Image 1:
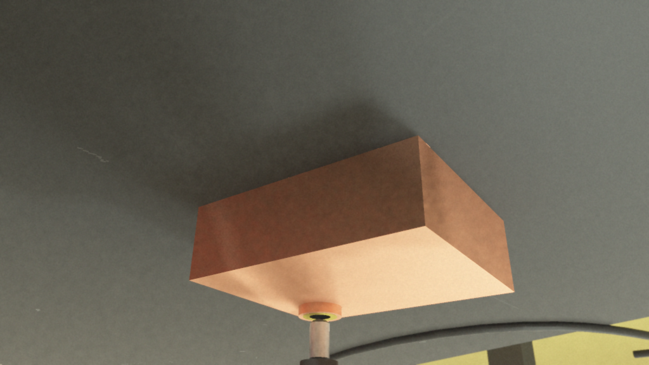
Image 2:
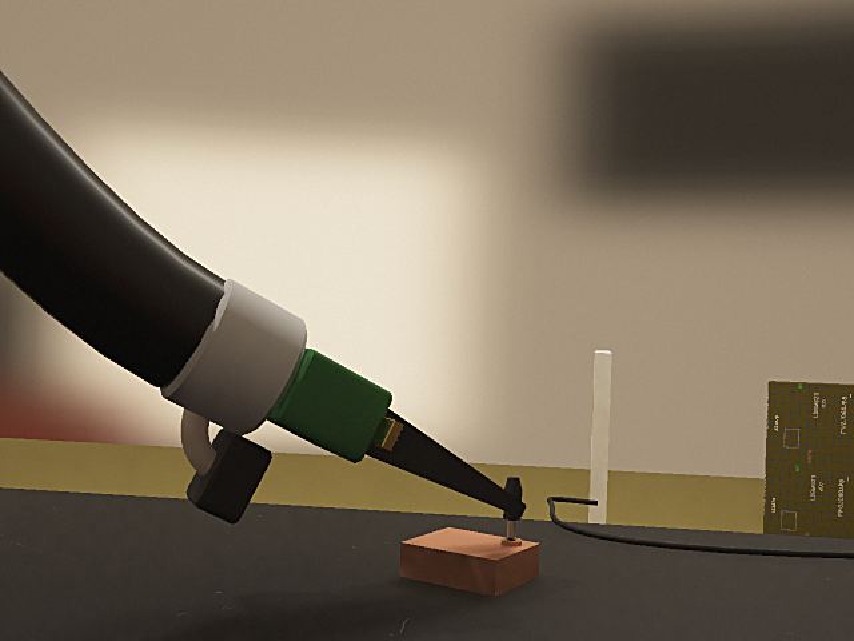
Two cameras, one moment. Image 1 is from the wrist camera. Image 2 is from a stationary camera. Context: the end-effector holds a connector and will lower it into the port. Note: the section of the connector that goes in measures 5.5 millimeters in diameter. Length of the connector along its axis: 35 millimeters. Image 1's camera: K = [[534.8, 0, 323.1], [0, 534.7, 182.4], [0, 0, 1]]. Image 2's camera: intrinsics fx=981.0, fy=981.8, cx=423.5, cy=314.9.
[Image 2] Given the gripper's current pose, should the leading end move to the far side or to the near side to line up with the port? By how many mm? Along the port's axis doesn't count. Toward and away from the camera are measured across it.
far side, 0.1 mm

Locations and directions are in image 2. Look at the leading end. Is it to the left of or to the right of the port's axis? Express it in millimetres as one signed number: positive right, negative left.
0.0

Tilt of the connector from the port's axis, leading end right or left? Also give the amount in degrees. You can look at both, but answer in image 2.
0.0 deg

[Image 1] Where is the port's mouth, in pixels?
(320, 316)

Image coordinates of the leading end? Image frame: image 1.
(319, 320)

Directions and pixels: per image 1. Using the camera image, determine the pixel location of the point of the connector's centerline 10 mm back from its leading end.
(319, 357)

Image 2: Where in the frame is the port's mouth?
(511, 539)

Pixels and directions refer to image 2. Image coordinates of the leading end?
(511, 537)

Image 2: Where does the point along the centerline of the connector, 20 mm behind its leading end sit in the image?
(512, 503)

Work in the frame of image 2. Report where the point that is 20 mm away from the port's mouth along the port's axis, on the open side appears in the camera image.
(512, 504)

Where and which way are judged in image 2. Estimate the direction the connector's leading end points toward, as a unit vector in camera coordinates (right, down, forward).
[-0.03, 1.00, 0.00]

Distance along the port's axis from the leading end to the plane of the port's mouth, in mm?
1.1 mm

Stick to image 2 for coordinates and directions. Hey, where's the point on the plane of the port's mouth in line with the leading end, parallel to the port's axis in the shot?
(511, 539)

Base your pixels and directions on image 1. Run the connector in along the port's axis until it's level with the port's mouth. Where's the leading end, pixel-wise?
(319, 316)
